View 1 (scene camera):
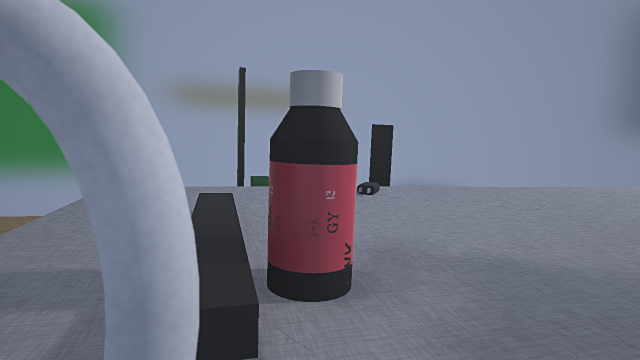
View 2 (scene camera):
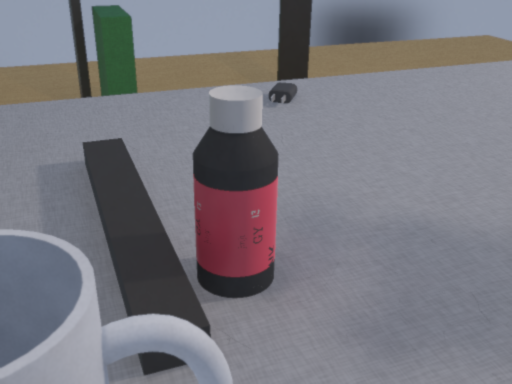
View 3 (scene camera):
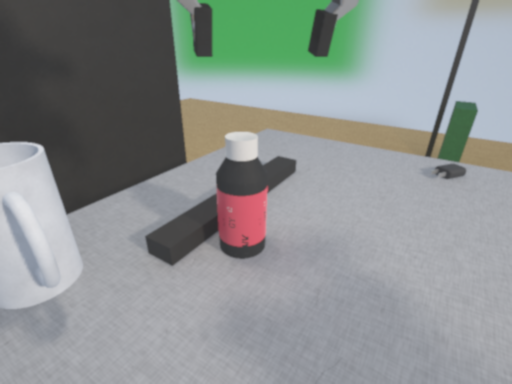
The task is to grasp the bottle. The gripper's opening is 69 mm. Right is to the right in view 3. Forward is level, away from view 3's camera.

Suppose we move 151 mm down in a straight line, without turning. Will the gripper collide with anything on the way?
No.
